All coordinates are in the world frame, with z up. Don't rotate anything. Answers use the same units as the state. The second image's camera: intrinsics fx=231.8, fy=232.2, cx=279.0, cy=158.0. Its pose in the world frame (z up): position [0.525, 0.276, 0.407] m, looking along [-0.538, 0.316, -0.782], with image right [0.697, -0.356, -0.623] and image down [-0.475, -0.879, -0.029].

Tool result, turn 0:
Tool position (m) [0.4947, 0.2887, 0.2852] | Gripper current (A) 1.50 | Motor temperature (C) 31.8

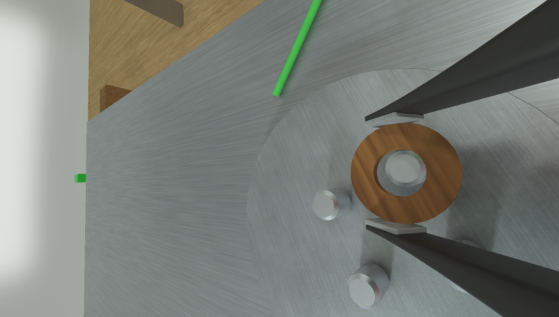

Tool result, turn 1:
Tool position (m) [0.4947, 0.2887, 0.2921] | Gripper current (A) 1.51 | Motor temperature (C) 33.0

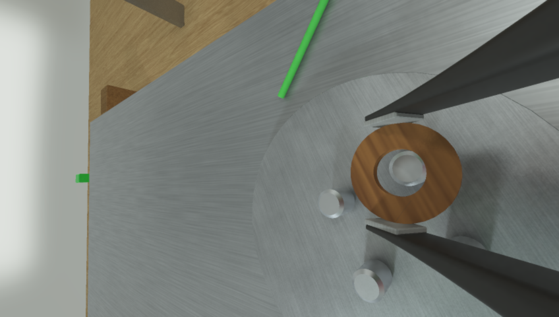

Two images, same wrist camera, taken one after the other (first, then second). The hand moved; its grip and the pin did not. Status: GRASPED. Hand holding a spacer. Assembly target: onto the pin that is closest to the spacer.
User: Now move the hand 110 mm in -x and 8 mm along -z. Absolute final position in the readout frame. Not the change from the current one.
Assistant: [0.3847, 0.2887, 0.2841]
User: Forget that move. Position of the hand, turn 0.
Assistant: [0.4947, 0.2887, 0.2852]
